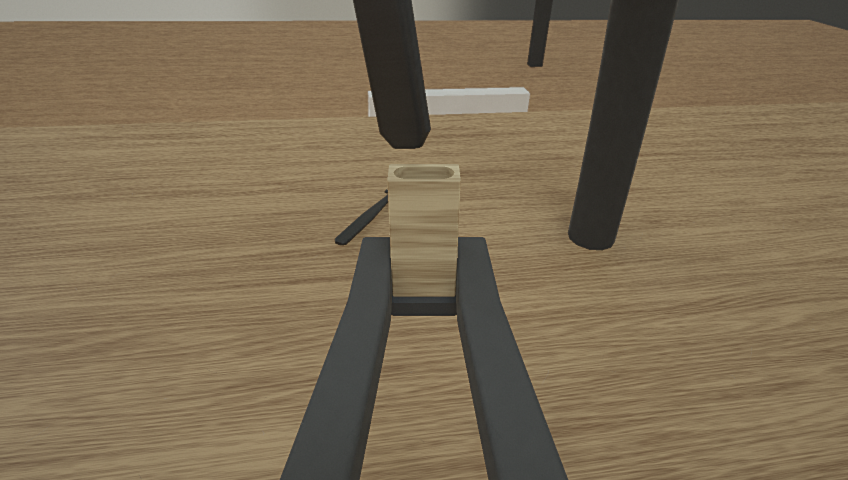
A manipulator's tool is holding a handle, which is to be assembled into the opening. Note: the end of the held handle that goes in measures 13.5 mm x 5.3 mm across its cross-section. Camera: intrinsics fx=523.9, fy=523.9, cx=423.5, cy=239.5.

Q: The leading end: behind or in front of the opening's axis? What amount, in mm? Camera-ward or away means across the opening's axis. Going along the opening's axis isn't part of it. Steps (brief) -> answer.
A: Leading end at (407, 146), opening at (424, 172)
Gap along the axis ≈ 5.5 mm
Pushed straight in, it lands at (408, 166)
Its miss has a component of 6.0 px away from the viewer
Scale that way ≈ 1.8 px/mm
Offset = 6.0 / 1.8 = 3.3 mm
So: Behind, 3.3 mm

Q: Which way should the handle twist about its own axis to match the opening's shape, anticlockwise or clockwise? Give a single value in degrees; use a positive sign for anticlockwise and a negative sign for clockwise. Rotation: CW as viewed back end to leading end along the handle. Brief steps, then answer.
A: Across its leading end, its midline runs from (393, 146) to (422, 146)
Matched to the opening, that would run from (391, 148) to (423, 144)
So it's rolled about 22° clockwise
So: 22

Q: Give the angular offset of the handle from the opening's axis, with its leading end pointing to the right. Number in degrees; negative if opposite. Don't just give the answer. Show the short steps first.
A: Leading end at (407, 146)
20 mm back along its center line: (393, 63)
If it were straight, that would be at (406, 64)
The difference has a component of 13.3 px to the left
At about 4.41 px/mm, that's 13.3 / 4.41 = 3.0 mm
Its back end leans asin(3.0 / 20) = 9° that way, so its leading end points to the right
So: 9

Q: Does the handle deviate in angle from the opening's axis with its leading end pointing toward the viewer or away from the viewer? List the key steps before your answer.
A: If it were straight, the handle would be seen about 66° from end-on
It's seen about 71° from end-on
Its back end leans 71 - 66 = 5° away from the viewer, so its leading end points toward the viewer
So: Toward

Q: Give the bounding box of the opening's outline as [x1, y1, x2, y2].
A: [394, 166, 454, 179]

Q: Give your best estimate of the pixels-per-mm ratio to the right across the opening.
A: 4.0

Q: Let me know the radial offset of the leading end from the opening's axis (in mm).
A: 5.2 mm
